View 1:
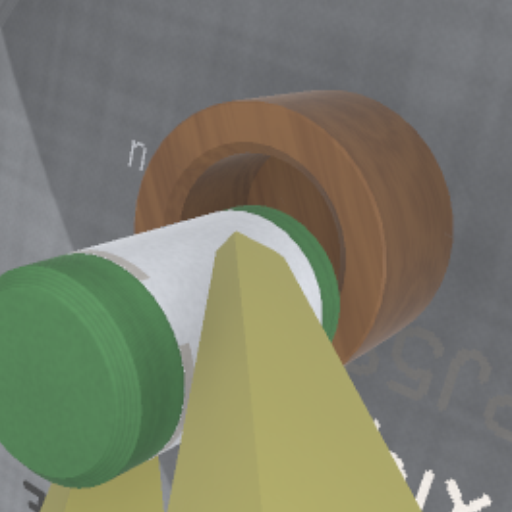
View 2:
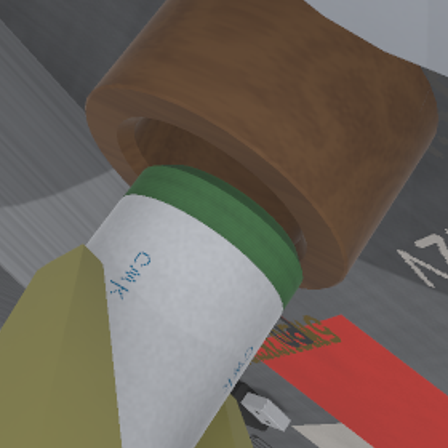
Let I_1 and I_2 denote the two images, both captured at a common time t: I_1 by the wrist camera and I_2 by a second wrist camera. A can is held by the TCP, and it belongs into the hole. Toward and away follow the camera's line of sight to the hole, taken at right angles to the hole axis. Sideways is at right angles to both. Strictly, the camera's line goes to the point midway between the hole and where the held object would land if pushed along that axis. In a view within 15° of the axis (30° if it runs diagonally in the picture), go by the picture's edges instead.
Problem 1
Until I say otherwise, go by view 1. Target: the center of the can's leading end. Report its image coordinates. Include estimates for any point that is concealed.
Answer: x=266, y=291

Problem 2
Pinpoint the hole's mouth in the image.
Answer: x=249, y=249

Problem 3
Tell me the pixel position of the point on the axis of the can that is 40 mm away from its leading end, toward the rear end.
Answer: x=80, y=367

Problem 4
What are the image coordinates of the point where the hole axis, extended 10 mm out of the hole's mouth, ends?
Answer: x=210, y=262

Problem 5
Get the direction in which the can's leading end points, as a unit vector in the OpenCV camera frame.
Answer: [0.62, -0.08, 0.78]

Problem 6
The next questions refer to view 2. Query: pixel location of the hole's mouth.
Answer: x=207, y=193

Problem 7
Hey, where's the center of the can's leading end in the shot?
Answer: x=227, y=217

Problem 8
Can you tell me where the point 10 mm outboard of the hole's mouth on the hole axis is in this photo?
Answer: x=168, y=247

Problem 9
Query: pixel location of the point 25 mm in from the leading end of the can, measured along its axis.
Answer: x=121, y=366

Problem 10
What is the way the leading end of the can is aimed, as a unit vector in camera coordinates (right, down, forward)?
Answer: [0.58, -0.74, 0.34]

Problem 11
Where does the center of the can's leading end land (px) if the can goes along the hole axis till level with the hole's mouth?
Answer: x=240, y=198

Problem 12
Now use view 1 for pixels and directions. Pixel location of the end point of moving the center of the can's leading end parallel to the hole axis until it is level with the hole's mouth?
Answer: x=278, y=285

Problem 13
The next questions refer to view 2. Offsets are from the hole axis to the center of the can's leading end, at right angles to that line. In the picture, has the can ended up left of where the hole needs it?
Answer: No

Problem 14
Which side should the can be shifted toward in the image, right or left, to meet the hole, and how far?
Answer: Left, 4.1 mm

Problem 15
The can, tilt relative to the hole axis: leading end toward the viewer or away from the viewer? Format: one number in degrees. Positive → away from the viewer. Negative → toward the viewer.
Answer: 0

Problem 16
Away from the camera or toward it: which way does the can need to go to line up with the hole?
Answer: away

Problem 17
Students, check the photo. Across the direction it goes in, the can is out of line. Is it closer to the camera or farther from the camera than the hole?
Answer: Closer

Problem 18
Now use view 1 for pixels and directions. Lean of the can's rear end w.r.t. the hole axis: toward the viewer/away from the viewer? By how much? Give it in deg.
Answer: 0 deg
